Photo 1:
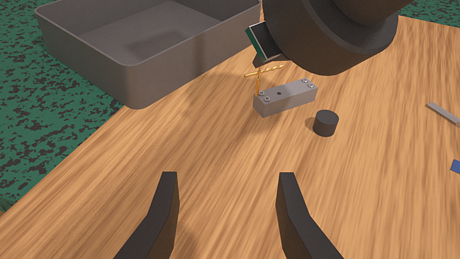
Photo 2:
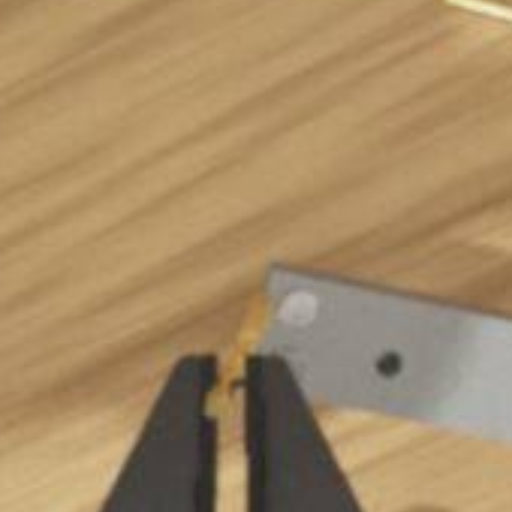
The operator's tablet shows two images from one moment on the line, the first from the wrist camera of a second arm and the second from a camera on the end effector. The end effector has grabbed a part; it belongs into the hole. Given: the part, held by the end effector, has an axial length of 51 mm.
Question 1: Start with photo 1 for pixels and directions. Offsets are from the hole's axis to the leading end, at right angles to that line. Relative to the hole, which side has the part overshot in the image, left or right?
Left

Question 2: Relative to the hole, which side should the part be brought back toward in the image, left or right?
Right

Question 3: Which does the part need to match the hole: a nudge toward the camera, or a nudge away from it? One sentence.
It needs a nudge away from the camera.

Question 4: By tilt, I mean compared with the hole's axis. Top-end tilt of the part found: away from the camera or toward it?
The top end is tilted 9° toward the camera.

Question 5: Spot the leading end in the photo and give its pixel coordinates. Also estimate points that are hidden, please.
(256, 95)

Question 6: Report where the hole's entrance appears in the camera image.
(279, 93)

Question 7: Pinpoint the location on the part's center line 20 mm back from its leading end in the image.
(258, 80)

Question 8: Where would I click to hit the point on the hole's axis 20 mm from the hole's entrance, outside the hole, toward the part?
(282, 76)

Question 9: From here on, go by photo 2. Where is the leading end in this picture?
(265, 302)

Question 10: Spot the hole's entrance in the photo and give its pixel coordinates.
(389, 364)

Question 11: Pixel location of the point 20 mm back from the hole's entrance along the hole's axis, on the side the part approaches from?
(410, 393)

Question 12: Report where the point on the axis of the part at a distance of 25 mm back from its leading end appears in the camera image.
(247, 345)

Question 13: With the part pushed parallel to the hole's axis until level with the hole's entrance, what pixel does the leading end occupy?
(265, 302)

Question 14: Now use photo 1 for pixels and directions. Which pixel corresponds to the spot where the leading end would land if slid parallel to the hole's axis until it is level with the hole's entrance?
(256, 96)

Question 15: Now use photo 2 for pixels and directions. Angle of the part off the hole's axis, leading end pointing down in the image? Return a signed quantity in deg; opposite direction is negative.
-5

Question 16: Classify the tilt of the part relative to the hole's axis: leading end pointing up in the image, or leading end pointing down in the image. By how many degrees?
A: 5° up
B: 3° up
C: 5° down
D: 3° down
A
